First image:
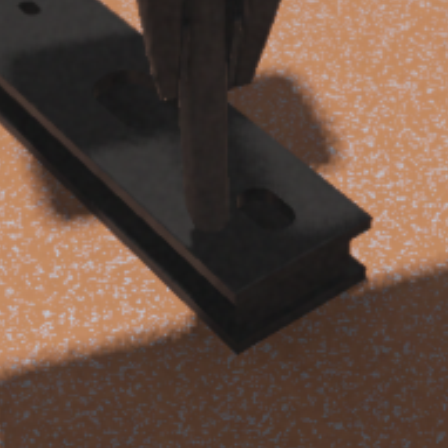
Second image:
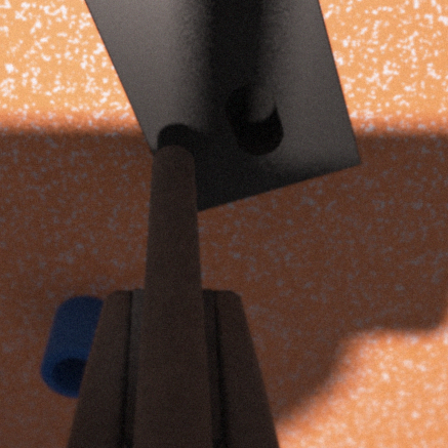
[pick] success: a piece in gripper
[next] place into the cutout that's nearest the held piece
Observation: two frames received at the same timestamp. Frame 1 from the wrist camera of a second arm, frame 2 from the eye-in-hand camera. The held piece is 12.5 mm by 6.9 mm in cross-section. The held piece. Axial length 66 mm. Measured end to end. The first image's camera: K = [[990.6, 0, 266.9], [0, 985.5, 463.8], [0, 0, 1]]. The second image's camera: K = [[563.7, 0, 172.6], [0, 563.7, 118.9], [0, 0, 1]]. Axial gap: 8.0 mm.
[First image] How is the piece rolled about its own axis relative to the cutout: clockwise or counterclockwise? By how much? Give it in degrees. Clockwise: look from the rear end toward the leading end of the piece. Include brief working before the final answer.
Across its leading end, its midline runs from (192, 216) to (219, 210)
Matched to the cutout, that would run from (194, 219) to (217, 207)
So it's rolled about 20° clockwise
Final answer: Clockwise, 20°

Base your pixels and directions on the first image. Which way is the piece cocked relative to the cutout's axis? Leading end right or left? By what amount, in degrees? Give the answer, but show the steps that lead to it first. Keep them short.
Leading end at (206, 213)
30 mm back along its center line: (201, 74)
If it were straight, that would be at (197, 74)
The difference has a component of 4.0 px right
At about 5.99 px/mm, that's 4.0 / 5.99 = 0.7 mm
Its rear end leans asin(0.7 / 30) = 1° that way, so its leading end points left
Final answer: Left, 1°

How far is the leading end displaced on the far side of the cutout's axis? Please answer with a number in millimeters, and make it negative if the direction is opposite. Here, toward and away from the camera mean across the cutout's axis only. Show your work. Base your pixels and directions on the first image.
The first image: leading end at (206, 213), cutout at (265, 208)
The second image: leading end at (173, 175), cutout at (254, 121)
Let g be the gap along the axis, d the offset away from the first image's camera, and s the offset to the right in the first image
s ≈ -11.8 mm
In the first image it looks -0.9 mm out along the axis: 0.75 g + 0.66 d + 0.02 s = -0.9
In the second image it looks 5.7 mm out along the axis: 0.45 g - 0.76 d + 0.47 s = 5.7
Solving: g = 8.0 mm, d = -10.1 mm
Final answer: -10.1

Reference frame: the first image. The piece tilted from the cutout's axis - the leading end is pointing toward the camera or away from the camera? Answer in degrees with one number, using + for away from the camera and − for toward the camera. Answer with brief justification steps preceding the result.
Leading end at (206, 213)
30 mm back along its center line: (201, 74)
If it were straight, that would be at (197, 74)
The difference has a component of 0.1 px away from the camera
At about 3.58 px/mm, that's 0.1 / 3.58 = 0.0 mm
Its rear end leans asin(0.0 / 30) = 0° that way
Final answer: 0

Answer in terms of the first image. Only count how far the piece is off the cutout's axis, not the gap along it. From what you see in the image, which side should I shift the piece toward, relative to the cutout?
The right

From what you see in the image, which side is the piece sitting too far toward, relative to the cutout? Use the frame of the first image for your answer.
The left

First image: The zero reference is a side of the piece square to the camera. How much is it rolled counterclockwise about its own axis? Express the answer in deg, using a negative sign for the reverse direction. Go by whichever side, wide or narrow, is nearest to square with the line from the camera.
+15
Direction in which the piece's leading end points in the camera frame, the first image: [-0.02, 0.57, 0.82]
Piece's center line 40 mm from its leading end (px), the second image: (173, 377)
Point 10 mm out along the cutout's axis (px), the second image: (261, 148)
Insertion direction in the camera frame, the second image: [0.02, -0.43, 0.90]
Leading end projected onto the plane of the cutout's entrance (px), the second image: (174, 152)
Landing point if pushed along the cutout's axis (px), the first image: (208, 244)
